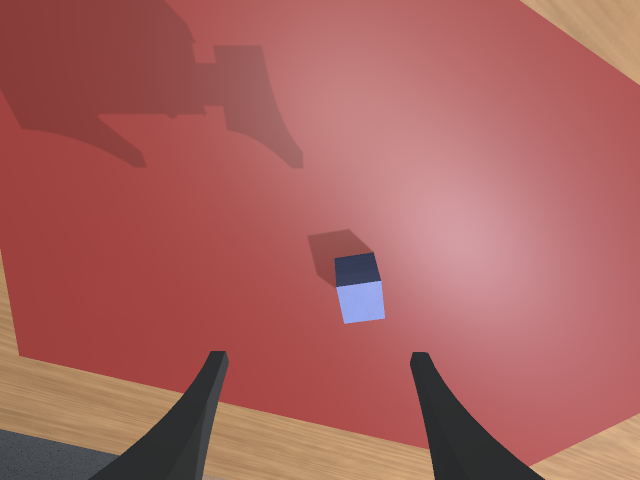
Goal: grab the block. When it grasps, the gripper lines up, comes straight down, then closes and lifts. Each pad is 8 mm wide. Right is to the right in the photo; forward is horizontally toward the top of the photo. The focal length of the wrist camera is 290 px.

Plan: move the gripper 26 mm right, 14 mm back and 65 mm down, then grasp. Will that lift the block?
Yes.

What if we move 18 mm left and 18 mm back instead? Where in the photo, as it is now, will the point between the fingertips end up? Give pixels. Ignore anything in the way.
(277, 382)

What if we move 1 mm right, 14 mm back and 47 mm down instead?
(322, 297)

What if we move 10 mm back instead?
(319, 372)
